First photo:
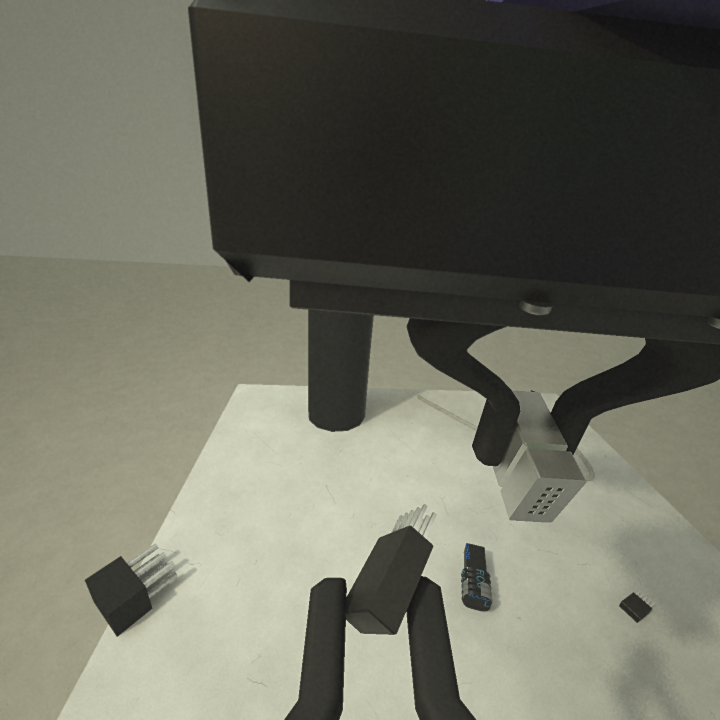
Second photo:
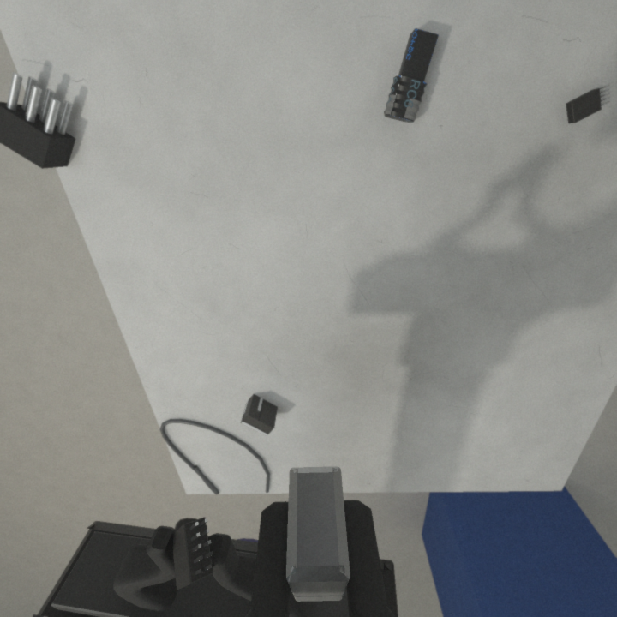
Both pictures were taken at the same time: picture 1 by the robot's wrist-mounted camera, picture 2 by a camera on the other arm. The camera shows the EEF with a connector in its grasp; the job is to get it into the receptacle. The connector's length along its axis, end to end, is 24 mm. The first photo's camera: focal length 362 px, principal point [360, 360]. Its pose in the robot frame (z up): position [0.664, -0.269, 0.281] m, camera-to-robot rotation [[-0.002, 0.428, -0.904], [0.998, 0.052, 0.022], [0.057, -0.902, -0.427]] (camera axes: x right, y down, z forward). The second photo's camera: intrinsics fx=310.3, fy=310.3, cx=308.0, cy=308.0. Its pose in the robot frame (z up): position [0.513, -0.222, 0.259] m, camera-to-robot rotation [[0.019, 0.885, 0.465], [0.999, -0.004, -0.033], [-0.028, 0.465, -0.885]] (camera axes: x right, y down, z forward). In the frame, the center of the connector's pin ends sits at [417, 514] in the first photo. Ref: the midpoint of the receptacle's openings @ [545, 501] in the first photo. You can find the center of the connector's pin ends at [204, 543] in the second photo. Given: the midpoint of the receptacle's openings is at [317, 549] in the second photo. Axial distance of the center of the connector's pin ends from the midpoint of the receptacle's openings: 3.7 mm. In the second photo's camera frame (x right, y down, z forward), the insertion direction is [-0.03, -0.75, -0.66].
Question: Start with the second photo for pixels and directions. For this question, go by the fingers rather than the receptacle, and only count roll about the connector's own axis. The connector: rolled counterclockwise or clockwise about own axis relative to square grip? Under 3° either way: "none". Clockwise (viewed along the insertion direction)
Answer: Clockwise
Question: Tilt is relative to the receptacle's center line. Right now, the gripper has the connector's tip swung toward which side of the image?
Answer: Right
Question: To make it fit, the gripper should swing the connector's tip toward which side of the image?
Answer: Left
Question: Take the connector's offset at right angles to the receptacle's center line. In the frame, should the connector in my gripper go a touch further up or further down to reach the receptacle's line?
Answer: down
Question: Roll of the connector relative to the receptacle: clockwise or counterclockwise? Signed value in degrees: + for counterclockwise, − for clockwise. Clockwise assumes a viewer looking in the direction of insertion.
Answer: -23
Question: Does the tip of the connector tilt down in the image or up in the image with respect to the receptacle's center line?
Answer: Down
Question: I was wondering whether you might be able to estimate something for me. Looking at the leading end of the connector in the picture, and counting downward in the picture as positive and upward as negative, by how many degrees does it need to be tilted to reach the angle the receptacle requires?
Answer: -2°
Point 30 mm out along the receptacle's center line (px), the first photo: [614, 670]
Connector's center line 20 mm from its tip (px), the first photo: [374, 603]
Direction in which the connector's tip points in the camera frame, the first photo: [0.51, -0.54, 0.67]
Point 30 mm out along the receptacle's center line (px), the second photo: [317, 571]
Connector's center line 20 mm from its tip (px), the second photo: [186, 555]
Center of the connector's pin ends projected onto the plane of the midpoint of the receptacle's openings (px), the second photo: [201, 540]
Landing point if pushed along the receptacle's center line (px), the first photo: [415, 499]
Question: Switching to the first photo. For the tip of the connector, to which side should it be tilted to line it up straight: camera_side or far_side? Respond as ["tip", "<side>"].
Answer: ["tip", "camera_side"]
